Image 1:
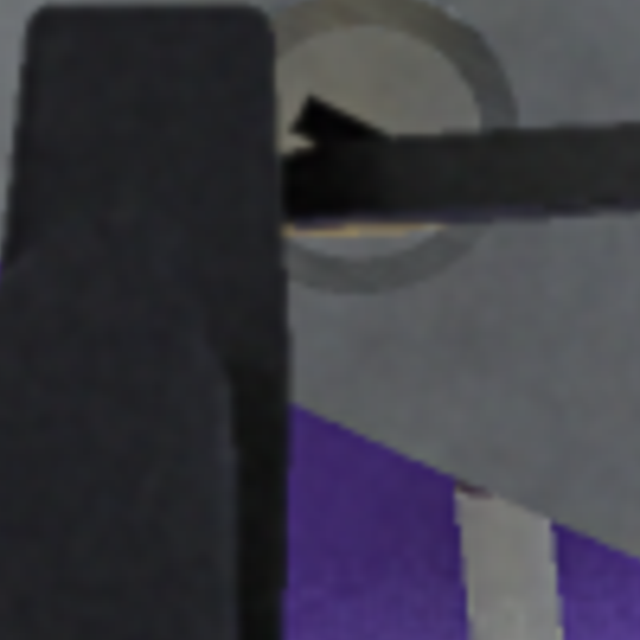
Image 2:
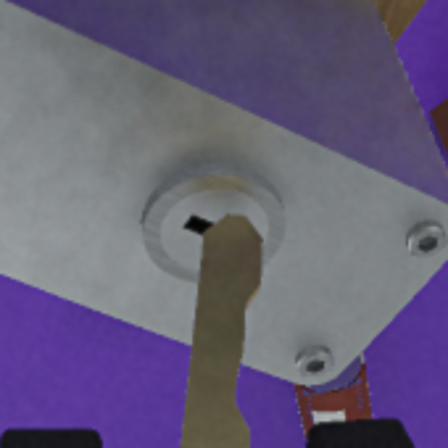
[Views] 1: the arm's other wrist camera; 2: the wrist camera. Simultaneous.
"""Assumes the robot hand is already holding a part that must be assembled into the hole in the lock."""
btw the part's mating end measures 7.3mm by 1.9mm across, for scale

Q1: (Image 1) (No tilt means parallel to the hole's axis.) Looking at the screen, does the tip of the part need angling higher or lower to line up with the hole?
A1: Higher
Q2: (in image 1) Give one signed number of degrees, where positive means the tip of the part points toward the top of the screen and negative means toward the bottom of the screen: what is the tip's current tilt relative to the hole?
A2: -15.7
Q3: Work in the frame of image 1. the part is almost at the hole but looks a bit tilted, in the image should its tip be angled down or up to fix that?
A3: its tip should be angled up.
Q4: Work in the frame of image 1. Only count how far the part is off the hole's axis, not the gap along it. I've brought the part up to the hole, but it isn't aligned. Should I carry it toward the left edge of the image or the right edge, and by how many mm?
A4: The right edge, 2.1 mm
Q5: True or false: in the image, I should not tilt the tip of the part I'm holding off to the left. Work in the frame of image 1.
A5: True
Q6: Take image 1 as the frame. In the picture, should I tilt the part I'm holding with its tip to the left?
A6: No
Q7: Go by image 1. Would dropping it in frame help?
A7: No
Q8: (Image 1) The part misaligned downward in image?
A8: Yes
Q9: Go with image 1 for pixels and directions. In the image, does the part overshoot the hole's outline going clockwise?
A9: No.
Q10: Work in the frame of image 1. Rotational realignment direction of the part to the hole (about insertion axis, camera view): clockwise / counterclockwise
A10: clockwise
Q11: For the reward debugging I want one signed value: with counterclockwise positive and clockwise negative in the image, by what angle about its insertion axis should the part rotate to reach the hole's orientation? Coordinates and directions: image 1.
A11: -27.9°
